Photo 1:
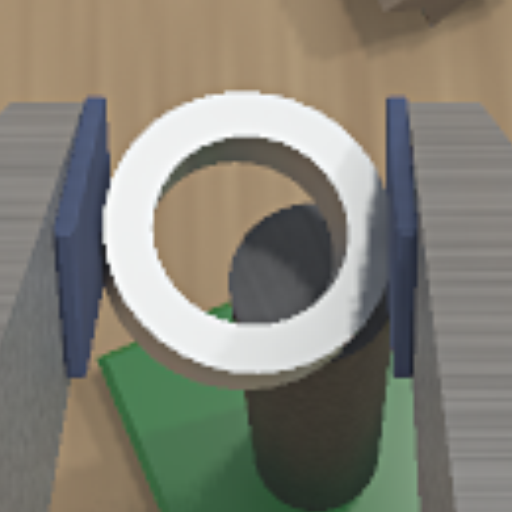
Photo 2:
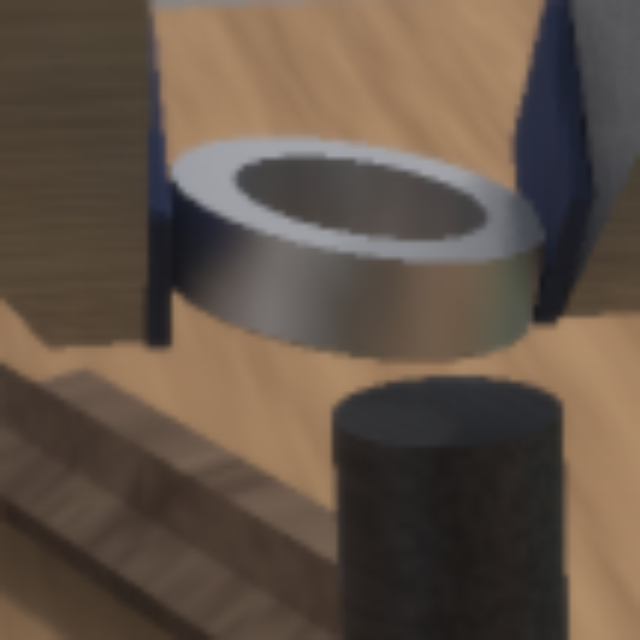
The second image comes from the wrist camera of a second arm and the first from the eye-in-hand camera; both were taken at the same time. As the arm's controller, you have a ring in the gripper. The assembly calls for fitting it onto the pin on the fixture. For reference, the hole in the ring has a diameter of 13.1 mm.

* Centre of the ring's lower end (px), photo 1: [239, 252]
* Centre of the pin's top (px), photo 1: [313, 281]
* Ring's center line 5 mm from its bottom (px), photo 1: [250, 230]
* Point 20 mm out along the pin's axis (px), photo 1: [311, 175]
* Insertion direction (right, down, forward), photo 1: [0.00, 0.39, 0.92]
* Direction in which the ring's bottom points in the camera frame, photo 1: [-0.18, 0.33, 0.93]
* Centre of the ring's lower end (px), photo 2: [347, 295]
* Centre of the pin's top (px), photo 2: [447, 410]
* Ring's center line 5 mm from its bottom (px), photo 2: [360, 205]
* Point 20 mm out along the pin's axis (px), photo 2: [433, 40]
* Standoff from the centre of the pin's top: 7 mm
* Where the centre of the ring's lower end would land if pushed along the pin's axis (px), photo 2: [353, 417]
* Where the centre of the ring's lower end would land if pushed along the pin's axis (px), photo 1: [243, 284]

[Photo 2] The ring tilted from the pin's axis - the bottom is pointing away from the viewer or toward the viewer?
Away

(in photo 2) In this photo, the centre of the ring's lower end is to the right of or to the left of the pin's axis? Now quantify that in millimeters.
Left, 5 mm

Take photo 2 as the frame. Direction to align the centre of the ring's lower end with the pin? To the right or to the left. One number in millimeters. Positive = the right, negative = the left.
5

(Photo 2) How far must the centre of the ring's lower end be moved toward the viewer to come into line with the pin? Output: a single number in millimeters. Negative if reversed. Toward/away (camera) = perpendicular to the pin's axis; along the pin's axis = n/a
-1

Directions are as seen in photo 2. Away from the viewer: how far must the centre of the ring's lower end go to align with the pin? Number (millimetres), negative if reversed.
1

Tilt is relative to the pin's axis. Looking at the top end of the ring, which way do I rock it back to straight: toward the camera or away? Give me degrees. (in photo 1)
Away from the camera, 4.4°
